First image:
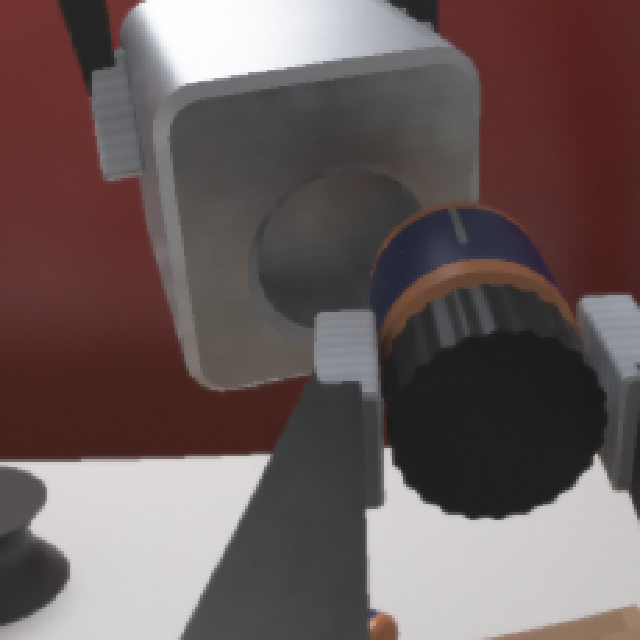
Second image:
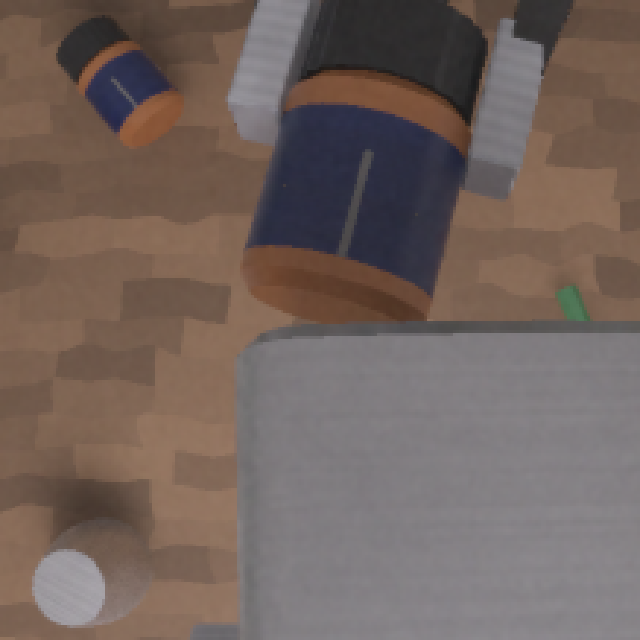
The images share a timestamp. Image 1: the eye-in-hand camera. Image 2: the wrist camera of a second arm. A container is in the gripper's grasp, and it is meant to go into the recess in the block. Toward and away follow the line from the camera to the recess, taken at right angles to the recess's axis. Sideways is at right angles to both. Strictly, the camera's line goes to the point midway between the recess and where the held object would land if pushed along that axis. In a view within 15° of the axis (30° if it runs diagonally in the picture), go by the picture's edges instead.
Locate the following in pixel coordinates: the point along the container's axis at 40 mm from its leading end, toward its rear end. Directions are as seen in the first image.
(497, 423)
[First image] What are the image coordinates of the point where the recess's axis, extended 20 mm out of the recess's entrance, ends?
(394, 329)
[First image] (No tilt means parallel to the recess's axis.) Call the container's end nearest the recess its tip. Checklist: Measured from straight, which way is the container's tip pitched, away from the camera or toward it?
The tip is pitched 16° away from the camera.
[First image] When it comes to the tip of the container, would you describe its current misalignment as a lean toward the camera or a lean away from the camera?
Away
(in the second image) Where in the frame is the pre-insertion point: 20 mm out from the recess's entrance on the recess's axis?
(420, 251)
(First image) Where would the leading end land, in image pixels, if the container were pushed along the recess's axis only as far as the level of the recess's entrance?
(425, 243)
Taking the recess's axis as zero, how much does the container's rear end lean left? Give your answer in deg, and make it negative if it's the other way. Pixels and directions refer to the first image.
10
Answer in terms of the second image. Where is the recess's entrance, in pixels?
(429, 398)
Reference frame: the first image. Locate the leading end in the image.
(455, 280)
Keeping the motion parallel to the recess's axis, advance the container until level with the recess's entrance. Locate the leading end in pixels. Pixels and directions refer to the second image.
(331, 400)
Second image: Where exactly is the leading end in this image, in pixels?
(328, 311)
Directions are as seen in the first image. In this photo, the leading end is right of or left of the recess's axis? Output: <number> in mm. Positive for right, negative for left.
10.8
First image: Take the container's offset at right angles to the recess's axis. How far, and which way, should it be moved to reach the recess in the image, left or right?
10.8 mm left
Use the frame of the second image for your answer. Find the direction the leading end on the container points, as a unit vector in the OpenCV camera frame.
[-0.26, 0.97, 0.04]
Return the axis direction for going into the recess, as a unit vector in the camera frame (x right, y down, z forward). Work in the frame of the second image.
[0.02, 0.99, -0.13]
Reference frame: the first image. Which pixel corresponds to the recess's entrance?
(349, 259)
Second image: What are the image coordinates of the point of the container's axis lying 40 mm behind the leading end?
(401, 39)
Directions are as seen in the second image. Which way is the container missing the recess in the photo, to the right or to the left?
It's missing it to the left.
